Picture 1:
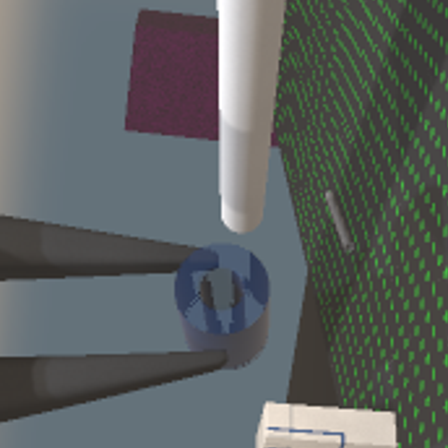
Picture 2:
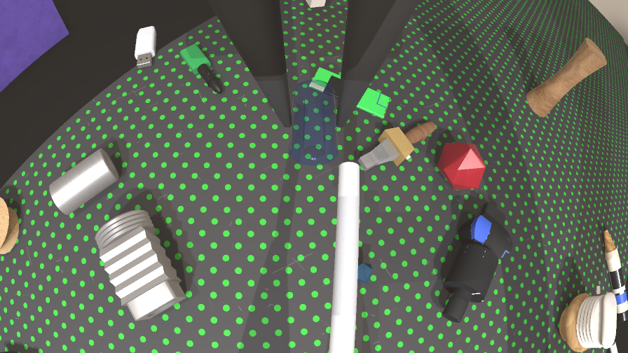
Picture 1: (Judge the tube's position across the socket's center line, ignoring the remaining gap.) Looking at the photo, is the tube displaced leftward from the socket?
No
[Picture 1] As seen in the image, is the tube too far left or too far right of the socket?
Too far right
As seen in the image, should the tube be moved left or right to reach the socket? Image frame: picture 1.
Left
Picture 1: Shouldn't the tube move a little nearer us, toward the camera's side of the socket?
Yes
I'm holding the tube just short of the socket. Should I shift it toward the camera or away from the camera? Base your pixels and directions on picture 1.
I should shift it toward the camera.
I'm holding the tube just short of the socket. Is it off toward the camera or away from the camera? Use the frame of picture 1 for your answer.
It's off away from the camera.
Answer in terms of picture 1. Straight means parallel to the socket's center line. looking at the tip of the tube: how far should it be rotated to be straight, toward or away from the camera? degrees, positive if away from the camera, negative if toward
-4°
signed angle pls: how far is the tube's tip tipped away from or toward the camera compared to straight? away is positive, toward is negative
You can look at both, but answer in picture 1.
+4°
